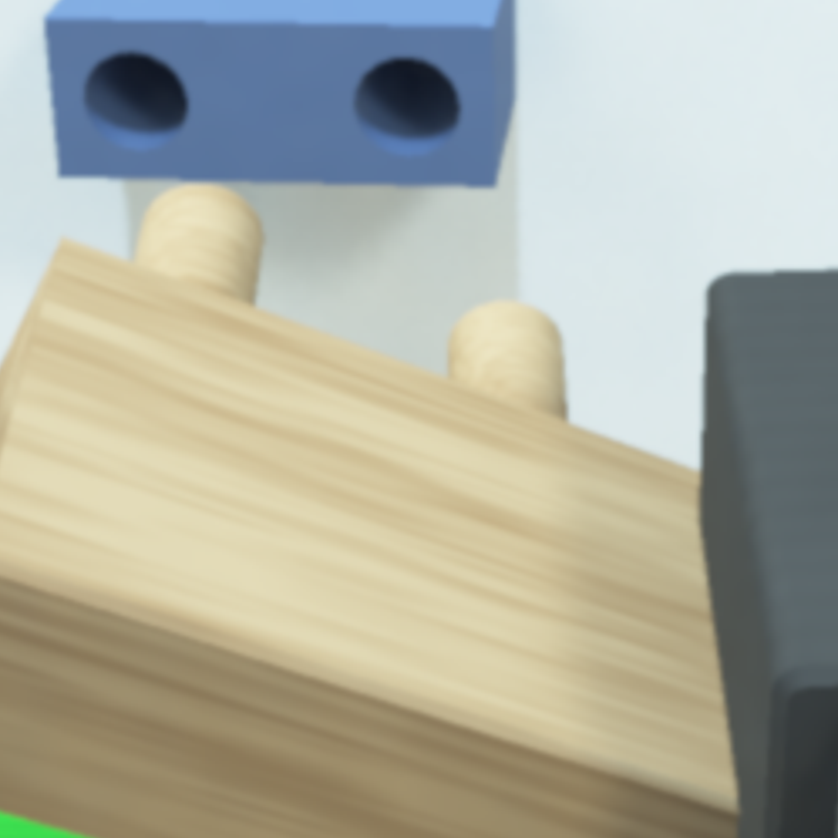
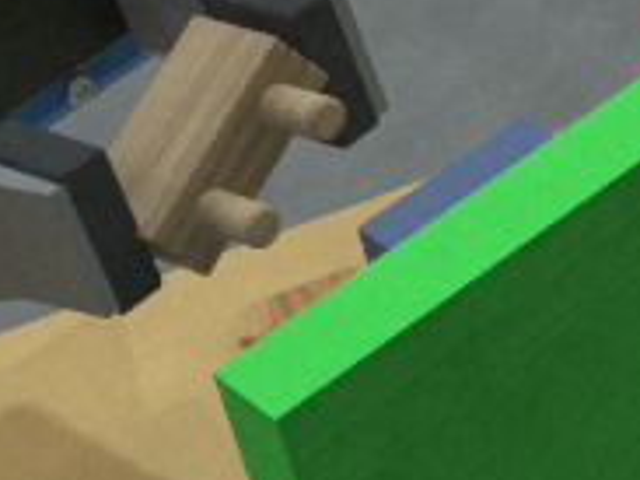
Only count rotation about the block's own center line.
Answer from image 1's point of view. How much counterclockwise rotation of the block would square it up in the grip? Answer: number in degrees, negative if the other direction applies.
28

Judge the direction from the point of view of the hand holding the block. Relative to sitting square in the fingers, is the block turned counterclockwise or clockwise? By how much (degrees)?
clockwise, 28°

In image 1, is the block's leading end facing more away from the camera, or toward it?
away

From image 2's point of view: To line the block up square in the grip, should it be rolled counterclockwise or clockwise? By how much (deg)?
clockwise, 28°
